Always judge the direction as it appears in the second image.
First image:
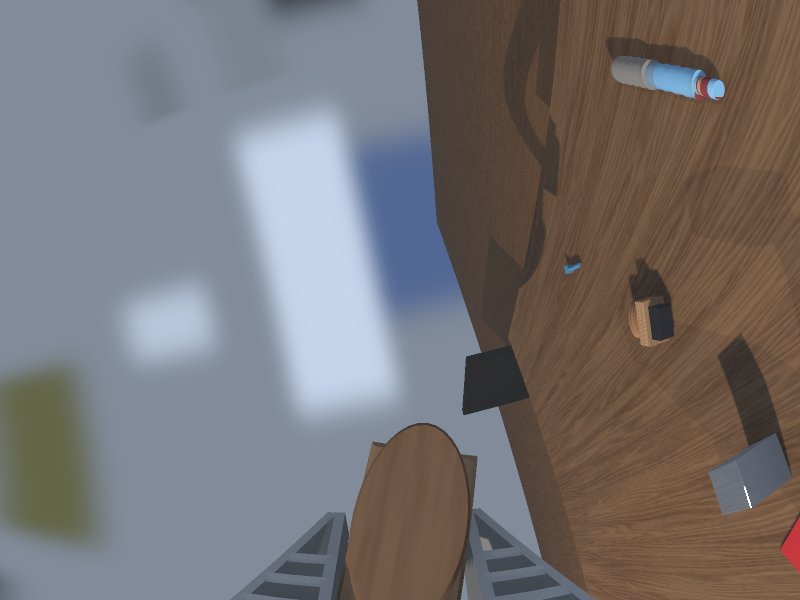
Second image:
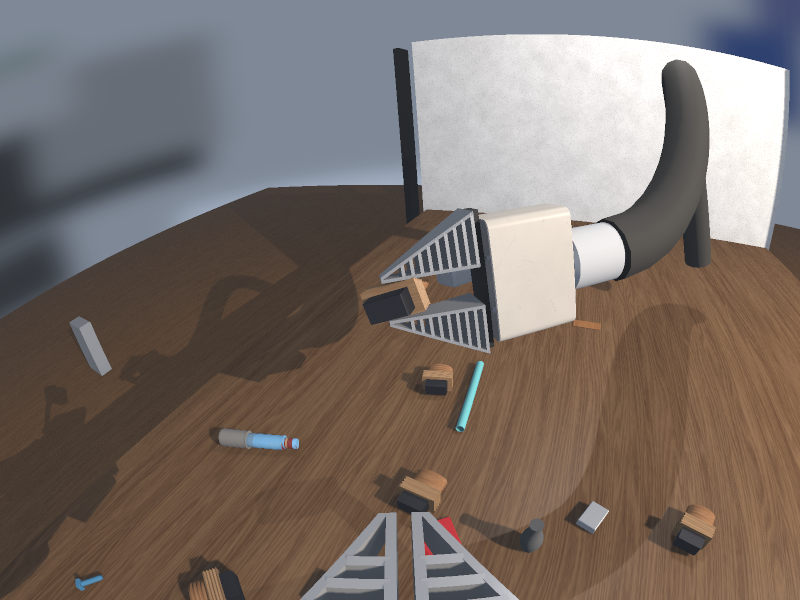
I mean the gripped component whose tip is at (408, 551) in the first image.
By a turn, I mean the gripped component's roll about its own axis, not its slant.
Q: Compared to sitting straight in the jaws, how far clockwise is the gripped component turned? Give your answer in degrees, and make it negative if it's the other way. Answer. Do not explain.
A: -11
